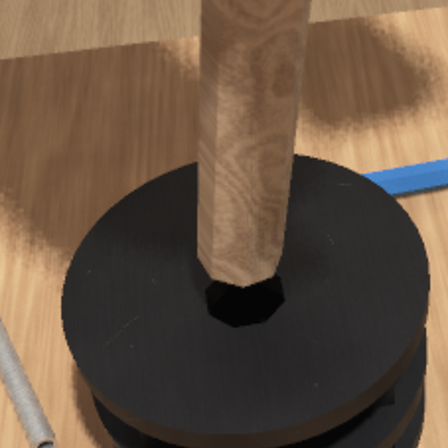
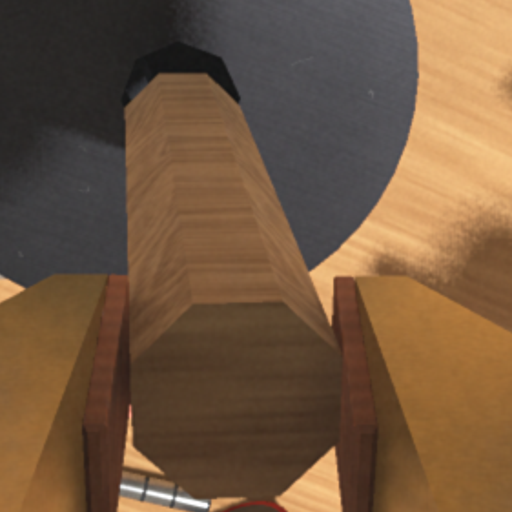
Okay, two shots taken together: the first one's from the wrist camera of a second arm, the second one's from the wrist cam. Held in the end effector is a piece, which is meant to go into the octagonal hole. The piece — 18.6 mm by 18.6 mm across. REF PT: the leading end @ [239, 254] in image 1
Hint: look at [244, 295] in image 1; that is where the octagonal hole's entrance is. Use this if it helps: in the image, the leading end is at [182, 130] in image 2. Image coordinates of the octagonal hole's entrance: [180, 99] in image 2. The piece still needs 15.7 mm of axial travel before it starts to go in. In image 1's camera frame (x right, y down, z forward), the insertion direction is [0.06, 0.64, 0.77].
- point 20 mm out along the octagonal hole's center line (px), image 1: [234, 240]
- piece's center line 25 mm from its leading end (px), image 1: [245, 176]
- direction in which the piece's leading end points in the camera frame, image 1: [-0.11, 0.65, 0.76]
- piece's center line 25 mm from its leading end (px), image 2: [190, 168]
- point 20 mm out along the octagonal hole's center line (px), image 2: [176, 142]
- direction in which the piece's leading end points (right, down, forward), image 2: [-0.09, -0.33, 0.94]
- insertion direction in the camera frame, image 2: [-0.01, -0.47, 0.88]
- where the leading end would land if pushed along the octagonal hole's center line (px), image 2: [186, 97]
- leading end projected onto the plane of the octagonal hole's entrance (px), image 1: [248, 297]

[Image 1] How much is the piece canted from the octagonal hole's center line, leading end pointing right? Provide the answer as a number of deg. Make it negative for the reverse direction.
-10

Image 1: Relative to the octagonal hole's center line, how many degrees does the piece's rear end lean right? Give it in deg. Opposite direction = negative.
+10
